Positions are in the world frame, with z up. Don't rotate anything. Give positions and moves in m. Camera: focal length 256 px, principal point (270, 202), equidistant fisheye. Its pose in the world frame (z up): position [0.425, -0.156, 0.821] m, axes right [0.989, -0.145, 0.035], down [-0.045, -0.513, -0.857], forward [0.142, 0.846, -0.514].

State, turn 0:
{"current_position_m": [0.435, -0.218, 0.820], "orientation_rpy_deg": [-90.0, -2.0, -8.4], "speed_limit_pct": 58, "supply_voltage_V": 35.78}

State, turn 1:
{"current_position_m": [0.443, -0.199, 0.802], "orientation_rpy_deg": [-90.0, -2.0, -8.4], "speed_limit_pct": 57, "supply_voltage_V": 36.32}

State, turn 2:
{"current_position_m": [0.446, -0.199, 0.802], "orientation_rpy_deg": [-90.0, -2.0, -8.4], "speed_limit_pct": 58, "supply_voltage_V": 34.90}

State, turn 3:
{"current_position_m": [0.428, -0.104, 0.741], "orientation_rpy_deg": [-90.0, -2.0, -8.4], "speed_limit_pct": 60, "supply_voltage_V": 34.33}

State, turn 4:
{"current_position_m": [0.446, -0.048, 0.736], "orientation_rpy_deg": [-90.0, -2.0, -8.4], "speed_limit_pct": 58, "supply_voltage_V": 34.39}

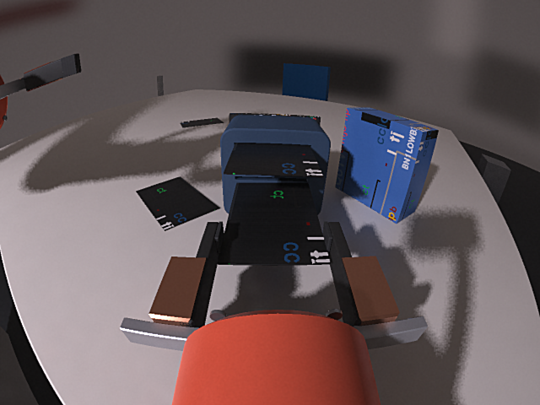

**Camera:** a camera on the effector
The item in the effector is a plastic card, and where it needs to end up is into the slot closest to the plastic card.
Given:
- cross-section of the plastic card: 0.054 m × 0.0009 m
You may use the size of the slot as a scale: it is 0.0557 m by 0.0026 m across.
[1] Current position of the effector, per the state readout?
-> [0.446, -0.048, 0.736]
